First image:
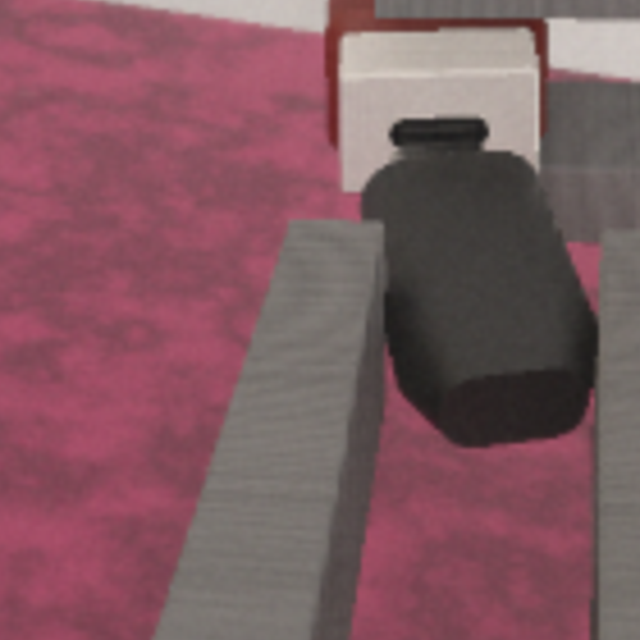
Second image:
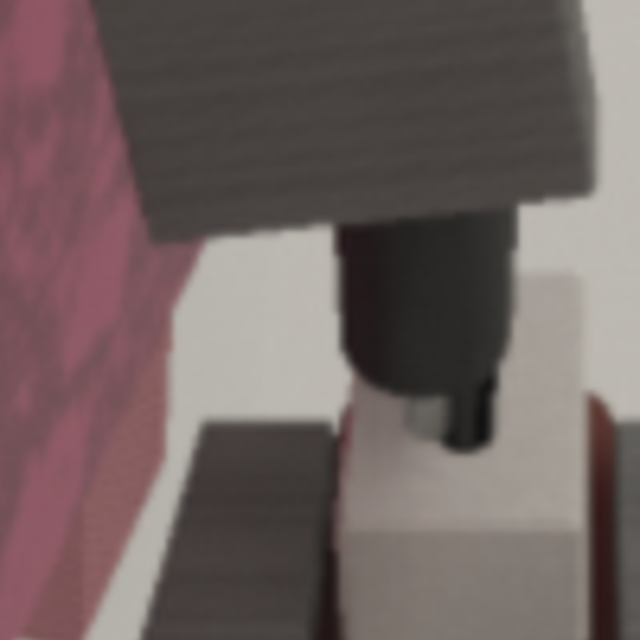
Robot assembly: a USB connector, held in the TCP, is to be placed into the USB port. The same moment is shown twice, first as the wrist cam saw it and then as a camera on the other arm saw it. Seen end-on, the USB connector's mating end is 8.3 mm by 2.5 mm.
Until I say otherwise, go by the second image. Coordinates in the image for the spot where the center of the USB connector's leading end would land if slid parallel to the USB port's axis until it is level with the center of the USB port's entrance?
[433, 383]
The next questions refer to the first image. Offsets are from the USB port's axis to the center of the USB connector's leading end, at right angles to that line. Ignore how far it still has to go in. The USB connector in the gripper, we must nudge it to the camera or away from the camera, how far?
To the camera, 2 mm.
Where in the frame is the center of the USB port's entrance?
[439, 132]
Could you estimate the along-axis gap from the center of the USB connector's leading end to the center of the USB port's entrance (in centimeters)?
0.1
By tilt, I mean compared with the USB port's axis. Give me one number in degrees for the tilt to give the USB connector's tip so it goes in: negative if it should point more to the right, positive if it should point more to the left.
-8°
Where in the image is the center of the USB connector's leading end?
[437, 154]
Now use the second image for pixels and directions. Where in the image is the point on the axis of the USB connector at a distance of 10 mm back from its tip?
[430, 231]
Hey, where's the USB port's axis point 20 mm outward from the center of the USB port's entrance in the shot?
[459, 51]
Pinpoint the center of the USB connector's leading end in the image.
[433, 373]
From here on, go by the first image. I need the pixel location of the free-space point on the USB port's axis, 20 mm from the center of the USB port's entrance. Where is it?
[444, 263]
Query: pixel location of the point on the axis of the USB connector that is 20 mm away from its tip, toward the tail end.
[476, 281]
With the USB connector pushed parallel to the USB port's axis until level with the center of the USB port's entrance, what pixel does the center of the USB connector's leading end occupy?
[436, 150]
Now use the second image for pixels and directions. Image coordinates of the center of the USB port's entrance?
[467, 387]
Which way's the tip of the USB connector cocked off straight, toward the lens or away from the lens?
Away
